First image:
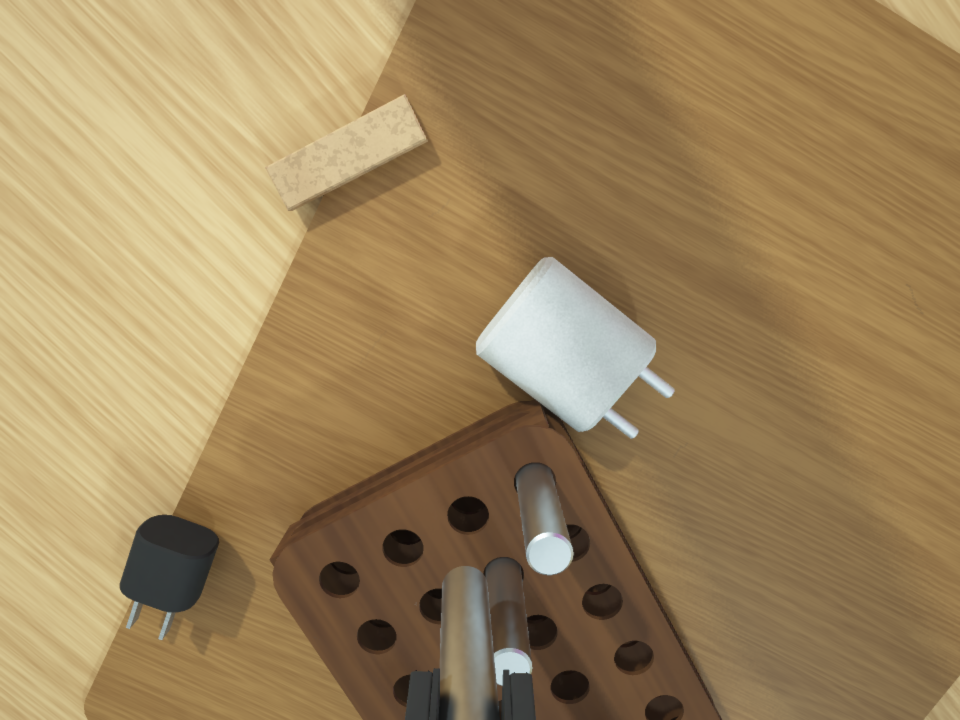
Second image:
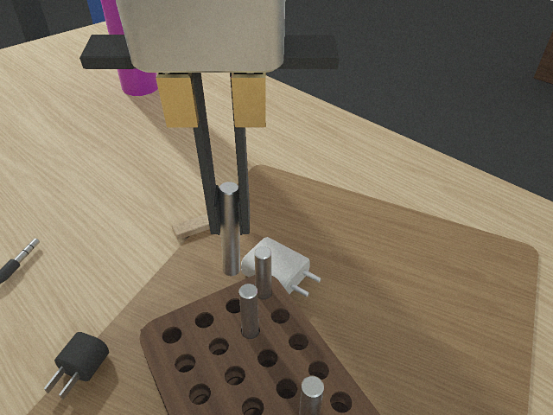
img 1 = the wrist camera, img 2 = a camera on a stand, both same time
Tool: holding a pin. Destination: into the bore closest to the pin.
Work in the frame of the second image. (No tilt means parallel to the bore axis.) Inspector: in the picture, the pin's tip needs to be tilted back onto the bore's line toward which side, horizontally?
Right
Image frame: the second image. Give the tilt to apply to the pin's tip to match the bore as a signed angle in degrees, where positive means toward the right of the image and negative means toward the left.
+2°
